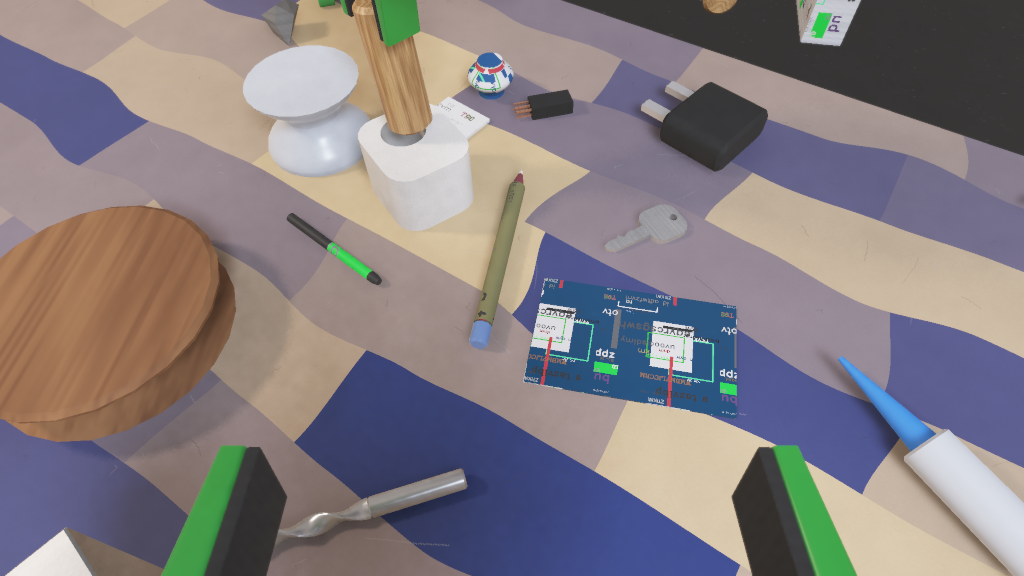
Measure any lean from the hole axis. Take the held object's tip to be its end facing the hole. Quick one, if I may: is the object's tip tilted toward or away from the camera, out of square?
Toward
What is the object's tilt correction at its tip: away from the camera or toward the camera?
The tip needs 7° away from the camera.
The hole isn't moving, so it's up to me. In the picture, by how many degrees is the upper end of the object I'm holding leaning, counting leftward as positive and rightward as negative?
4°
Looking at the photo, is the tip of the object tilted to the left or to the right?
To the right.
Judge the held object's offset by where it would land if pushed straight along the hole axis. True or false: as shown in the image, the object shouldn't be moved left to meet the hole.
False
